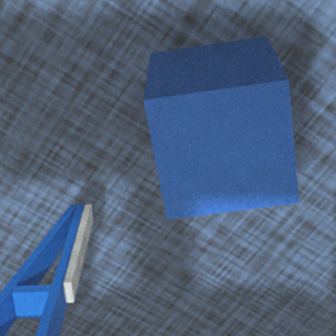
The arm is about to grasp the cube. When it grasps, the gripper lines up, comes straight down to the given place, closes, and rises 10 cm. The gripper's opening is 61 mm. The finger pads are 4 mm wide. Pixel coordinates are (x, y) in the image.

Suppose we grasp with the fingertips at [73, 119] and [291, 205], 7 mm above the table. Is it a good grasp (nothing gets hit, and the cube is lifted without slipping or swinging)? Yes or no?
No
